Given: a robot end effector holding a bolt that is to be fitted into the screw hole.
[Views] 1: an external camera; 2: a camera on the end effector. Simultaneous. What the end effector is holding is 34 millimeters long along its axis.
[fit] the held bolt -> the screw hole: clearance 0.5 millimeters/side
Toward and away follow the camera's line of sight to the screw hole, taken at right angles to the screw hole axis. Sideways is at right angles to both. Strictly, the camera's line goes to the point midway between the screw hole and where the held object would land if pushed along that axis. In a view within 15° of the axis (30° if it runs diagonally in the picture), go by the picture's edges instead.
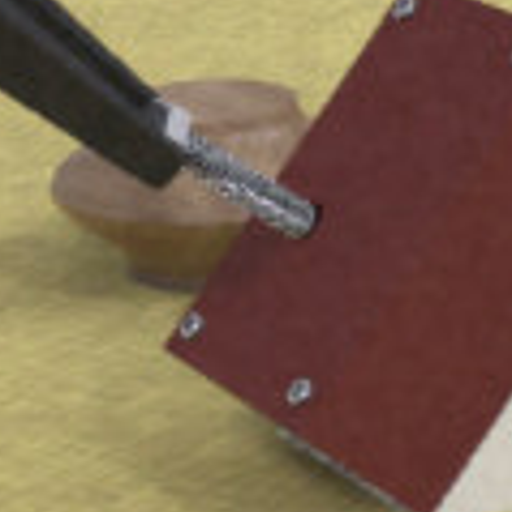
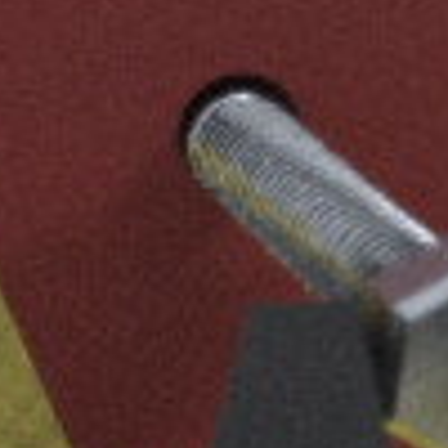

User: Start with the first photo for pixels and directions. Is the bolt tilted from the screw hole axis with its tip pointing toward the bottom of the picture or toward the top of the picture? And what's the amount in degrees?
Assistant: up, 3°
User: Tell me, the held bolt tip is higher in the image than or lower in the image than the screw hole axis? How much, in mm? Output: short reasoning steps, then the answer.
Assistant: Tip at (301, 220), screw hole at (305, 221)
Gap along the axis ≈ 0.6 mm
Pushed straight in, it lands at (303, 222)
Its miss has a component of 1.9 px toward the bottom of the picture
Scale that way ≈ 6.4 px/mm
Offset = 1.9 / 6.4 = 0.3 mm
Answer: lower, 0.3 mm
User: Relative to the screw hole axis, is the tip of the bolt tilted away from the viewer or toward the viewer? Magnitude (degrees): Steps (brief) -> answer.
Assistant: If it were straight, the bolt would be seen about 60° from end-on
It's seen about 52° from end-on
Its tail end leans 60 - 52 = 8° toward the viewer, so its tip points away from the viewer
Answer: away, 8°
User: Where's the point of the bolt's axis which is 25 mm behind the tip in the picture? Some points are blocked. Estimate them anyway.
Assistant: (191, 153)
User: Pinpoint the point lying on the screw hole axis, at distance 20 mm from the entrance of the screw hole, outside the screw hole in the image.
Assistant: (214, 156)
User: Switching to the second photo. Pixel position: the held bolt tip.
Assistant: (237, 142)
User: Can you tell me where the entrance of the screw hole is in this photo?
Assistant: (240, 133)
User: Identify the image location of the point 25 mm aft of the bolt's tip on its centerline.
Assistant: (407, 296)
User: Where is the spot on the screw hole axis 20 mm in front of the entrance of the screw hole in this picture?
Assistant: (312, 252)
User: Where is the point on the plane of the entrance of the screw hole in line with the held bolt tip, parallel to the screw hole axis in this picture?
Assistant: (235, 139)
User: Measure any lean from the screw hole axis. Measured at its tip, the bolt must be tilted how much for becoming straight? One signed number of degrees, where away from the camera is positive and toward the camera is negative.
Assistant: +5°
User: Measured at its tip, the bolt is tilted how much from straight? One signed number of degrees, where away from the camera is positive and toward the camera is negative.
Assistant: -5°
